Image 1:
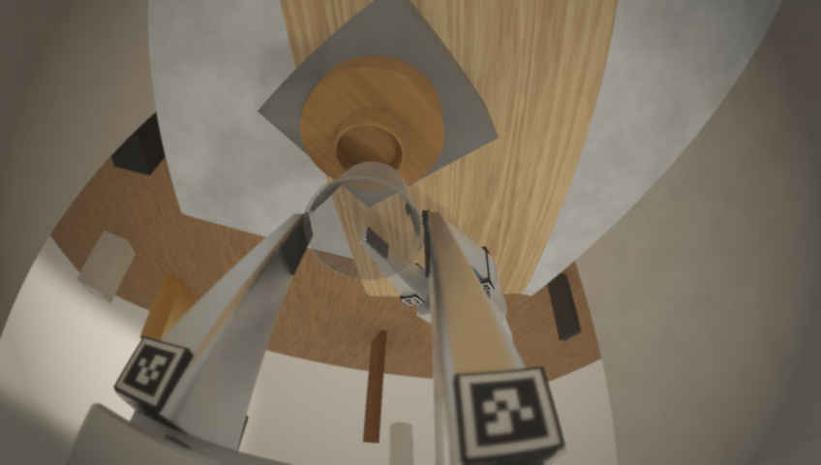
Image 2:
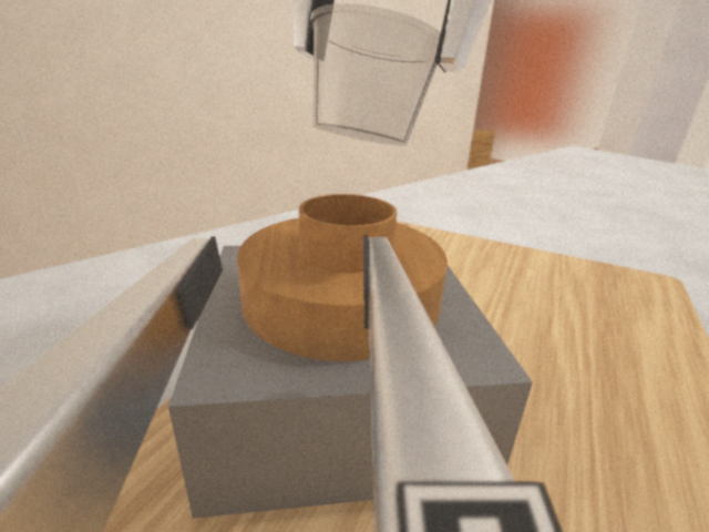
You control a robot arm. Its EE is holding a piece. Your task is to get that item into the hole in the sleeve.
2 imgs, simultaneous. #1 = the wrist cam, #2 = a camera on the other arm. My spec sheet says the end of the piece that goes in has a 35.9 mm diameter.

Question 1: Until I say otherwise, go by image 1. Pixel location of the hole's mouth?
(368, 154)
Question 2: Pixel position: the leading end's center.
(372, 195)
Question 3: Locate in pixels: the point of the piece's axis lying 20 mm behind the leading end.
(367, 215)
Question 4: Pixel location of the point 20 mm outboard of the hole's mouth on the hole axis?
(363, 176)
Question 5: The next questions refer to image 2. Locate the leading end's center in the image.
(359, 136)
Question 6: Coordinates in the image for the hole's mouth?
(348, 208)
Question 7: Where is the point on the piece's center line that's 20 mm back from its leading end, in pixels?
(370, 80)
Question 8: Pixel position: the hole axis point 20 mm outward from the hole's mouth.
(349, 160)
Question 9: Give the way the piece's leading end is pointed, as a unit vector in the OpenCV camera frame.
[-0.20, 0.96, 0.22]
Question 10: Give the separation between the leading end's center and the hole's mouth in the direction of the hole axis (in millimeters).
30.8
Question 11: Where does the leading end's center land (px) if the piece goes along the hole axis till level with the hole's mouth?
(356, 213)
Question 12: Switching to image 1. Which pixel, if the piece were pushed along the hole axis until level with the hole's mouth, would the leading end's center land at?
(379, 159)
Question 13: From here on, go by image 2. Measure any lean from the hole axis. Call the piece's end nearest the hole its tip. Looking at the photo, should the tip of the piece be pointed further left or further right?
It should be pointed further right.
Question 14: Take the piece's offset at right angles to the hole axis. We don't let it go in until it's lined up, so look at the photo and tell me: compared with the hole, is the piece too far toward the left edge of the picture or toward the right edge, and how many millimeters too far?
Toward the right edge, 3.5 mm
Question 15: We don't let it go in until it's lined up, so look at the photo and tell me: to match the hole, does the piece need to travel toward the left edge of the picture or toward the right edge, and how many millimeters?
Toward the left edge, 3.5 mm
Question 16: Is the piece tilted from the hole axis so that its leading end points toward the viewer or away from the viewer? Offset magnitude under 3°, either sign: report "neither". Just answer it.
toward
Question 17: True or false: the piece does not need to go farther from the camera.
False
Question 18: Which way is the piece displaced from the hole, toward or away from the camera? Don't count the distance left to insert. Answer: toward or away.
toward
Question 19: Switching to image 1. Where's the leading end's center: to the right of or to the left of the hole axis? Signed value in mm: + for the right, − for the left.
6.7
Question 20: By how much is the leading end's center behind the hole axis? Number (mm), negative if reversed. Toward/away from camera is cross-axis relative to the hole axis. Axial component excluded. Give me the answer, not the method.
1.9
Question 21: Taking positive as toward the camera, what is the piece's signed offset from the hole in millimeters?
-1.9 mm
